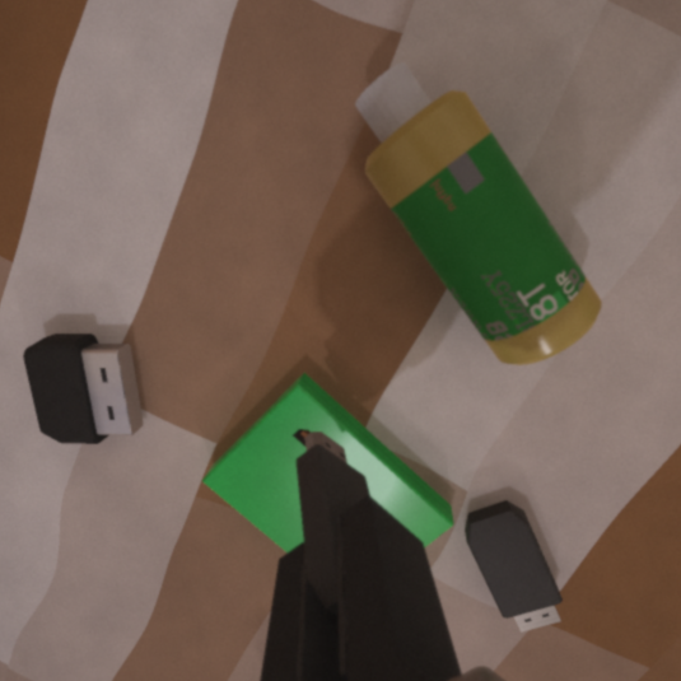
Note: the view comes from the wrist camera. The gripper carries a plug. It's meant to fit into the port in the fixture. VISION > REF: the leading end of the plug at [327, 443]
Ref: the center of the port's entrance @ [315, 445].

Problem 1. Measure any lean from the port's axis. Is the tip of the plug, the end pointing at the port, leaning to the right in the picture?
No

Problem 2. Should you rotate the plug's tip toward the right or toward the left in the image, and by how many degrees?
Toward the right, 20°

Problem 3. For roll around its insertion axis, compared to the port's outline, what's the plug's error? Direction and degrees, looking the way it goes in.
Clockwise 6°

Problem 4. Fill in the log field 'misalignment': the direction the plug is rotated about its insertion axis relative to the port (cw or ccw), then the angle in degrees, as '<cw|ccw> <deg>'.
cw 6

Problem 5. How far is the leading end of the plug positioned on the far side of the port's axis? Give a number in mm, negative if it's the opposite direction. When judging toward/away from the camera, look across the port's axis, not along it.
-7.8

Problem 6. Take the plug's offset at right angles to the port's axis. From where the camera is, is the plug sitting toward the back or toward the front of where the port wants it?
front

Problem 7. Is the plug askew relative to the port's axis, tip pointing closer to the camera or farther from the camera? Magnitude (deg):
Closer, 11°

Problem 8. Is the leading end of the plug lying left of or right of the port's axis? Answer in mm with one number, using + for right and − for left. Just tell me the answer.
3.3

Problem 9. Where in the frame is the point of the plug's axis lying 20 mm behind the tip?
[337, 501]

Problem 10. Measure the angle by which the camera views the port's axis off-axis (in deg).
31°

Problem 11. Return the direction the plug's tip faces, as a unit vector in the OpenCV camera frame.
[-0.19, -0.52, 0.84]

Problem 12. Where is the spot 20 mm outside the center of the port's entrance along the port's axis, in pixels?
[301, 483]

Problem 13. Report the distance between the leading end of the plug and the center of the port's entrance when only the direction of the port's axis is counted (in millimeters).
9.8 mm

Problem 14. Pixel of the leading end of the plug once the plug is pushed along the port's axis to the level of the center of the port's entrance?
[332, 427]

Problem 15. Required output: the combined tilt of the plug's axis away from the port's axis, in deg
23°
